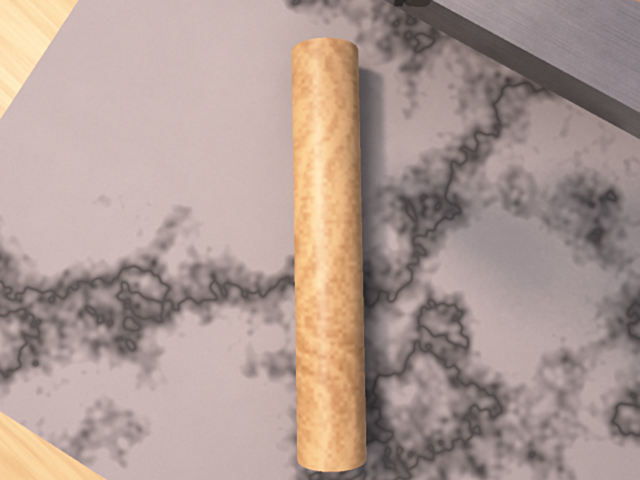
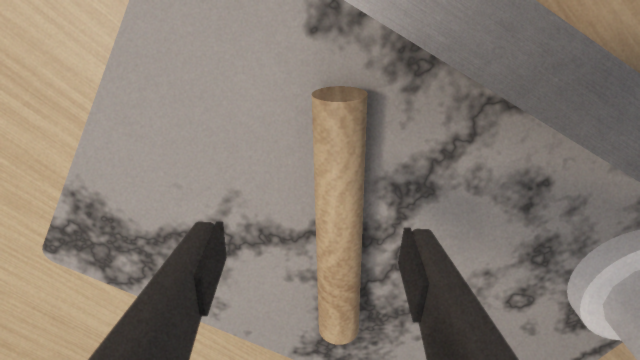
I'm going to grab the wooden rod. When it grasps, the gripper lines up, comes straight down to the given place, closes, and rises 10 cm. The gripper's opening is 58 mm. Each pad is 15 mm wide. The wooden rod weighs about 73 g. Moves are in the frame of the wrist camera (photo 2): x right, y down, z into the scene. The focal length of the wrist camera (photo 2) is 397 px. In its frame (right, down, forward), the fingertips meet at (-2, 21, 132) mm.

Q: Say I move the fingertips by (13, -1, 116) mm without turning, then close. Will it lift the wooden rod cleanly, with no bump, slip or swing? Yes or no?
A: Yes

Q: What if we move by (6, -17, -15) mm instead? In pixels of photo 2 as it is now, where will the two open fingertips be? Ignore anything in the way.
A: (233, 189) and (431, 196)

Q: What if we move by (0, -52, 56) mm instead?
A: (253, 110) and (376, 115)
